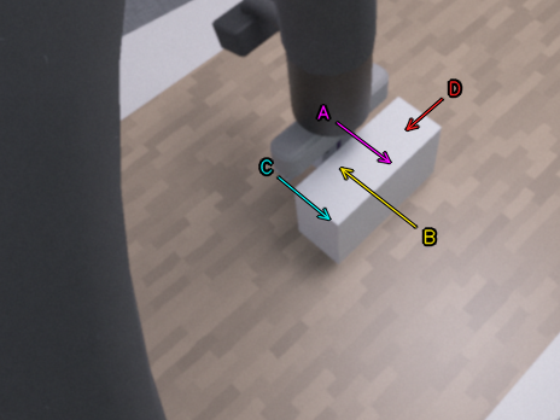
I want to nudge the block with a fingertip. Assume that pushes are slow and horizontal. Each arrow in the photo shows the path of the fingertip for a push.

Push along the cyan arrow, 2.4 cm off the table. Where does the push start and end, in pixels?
From (278, 177) to (328, 218)

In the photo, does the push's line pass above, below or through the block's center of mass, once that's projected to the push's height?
Below it

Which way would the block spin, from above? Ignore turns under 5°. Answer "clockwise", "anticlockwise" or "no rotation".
anticlockwise
